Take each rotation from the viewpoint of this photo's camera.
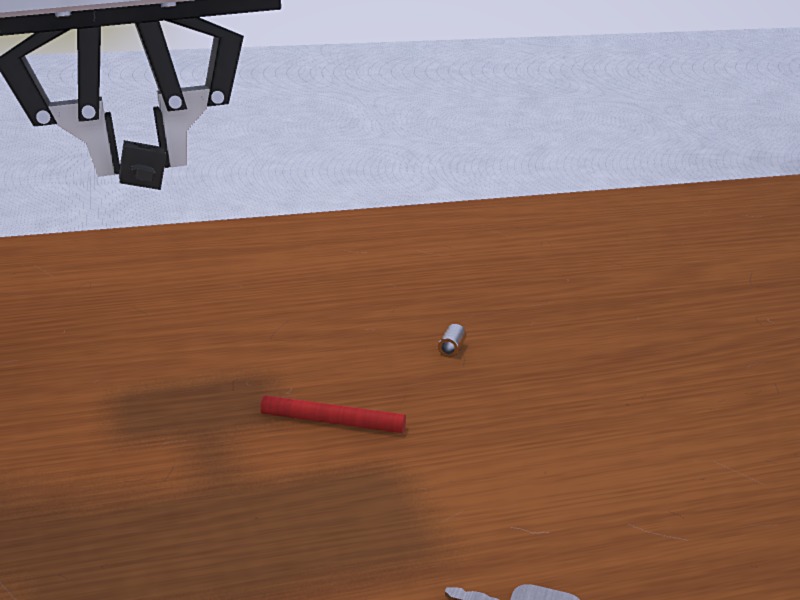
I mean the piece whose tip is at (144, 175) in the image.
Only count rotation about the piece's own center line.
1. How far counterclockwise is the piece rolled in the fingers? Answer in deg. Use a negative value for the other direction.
-18
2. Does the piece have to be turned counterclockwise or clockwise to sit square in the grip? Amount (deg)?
Counterclockwise, 18°
